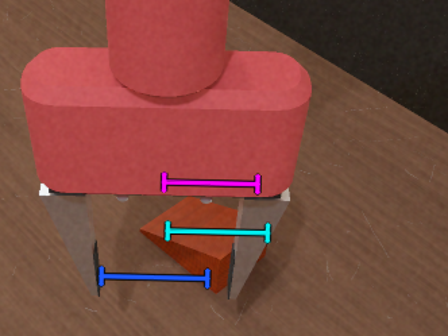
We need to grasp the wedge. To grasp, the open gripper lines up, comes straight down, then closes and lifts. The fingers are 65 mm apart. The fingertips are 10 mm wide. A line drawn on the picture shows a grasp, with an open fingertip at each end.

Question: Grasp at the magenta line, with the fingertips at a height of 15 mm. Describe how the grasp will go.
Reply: The fingers miss it, and close on air.
